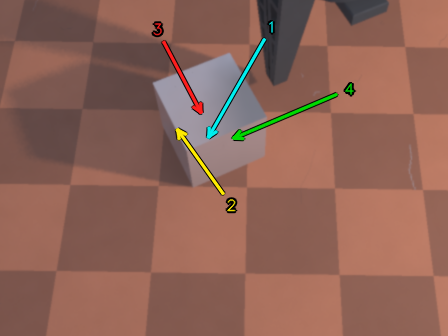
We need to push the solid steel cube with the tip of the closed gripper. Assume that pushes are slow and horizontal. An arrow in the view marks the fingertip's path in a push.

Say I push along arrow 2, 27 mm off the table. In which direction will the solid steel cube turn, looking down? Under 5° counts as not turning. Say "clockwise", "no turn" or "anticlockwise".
clockwise
